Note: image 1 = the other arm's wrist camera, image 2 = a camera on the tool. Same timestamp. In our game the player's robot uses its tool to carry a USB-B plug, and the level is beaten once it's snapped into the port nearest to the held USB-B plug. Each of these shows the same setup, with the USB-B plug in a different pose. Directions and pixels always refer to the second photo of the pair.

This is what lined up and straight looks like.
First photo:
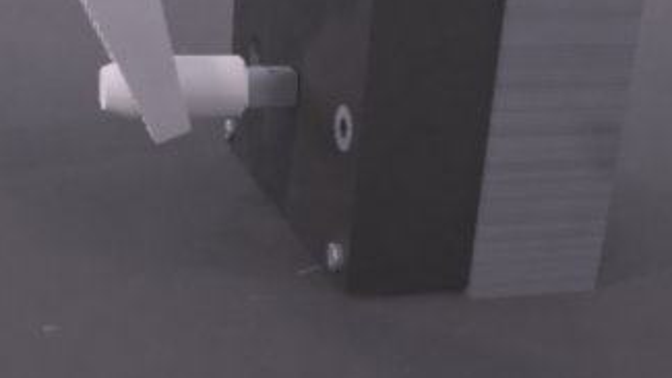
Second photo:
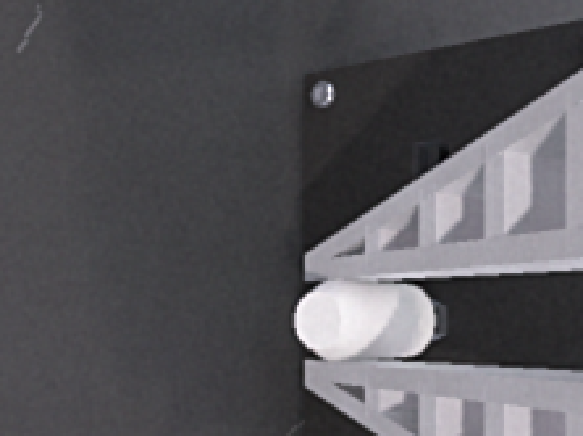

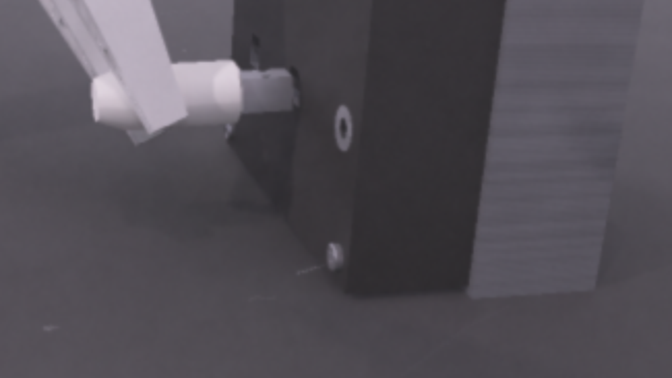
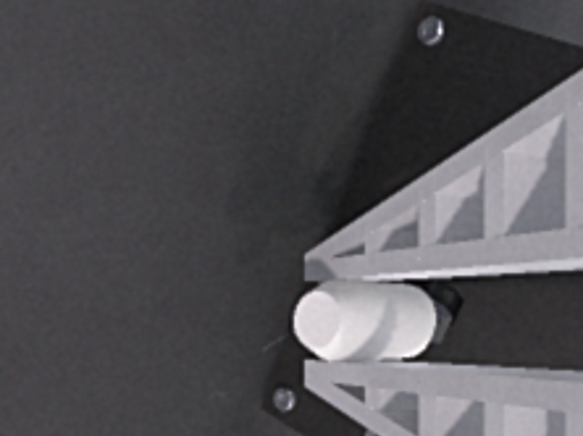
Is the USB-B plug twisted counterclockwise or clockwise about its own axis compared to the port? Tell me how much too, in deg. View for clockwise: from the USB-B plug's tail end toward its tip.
Clockwise, 2°
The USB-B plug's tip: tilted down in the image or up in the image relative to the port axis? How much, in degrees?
Down, 1°
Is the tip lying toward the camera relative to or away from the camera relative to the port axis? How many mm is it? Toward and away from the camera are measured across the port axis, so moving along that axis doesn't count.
Away, 1 mm
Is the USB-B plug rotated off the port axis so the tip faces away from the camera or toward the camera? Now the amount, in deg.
Toward, 2°
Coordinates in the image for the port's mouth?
[442, 305]
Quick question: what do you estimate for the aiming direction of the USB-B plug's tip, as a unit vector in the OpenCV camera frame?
[0.56, 0.01, 0.83]
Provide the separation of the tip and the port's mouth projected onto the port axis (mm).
2 mm
